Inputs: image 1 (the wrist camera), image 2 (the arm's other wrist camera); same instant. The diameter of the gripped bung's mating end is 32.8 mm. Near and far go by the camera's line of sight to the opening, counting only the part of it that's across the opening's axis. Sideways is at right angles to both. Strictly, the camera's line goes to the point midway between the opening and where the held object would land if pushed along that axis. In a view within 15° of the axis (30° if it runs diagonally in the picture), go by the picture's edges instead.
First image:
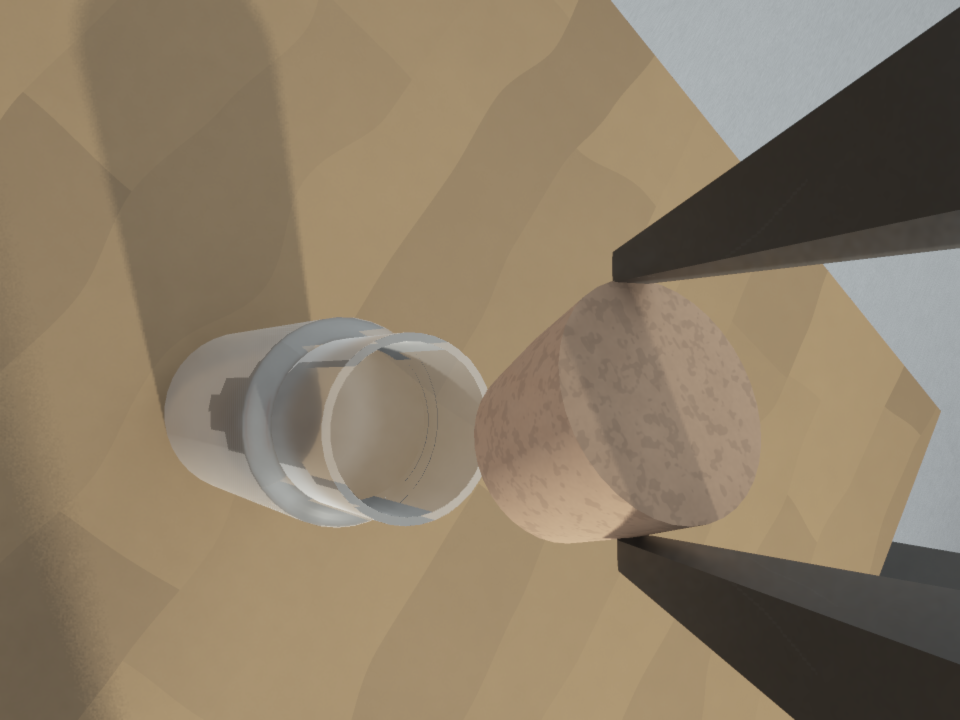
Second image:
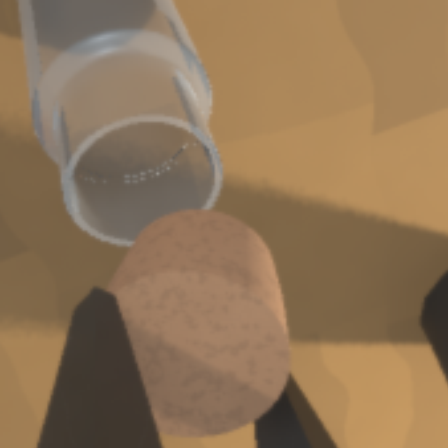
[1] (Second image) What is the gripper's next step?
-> Swing the gripped bung's tail end 13° right and 15° away from the camera, pivoting on its leading end. Move the gripped bung 6.1 mm left and 2.6 mm away from the camera. Then push it straight in.
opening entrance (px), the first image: (413, 428)
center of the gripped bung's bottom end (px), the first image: (554, 450)
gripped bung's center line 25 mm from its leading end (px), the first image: (658, 400)
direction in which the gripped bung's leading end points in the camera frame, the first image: [-0.50, 0.35, 0.79]
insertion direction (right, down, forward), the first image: [-0.54, 0.02, 0.84]
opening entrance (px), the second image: (143, 184)
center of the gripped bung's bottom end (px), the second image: (199, 277)
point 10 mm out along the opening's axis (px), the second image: (150, 211)
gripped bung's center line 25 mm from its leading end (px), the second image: (188, 354)
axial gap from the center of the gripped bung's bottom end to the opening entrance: 36.2 mm
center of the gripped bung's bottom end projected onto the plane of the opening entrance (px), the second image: (166, 167)
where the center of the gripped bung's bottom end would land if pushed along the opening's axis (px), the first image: (442, 437)
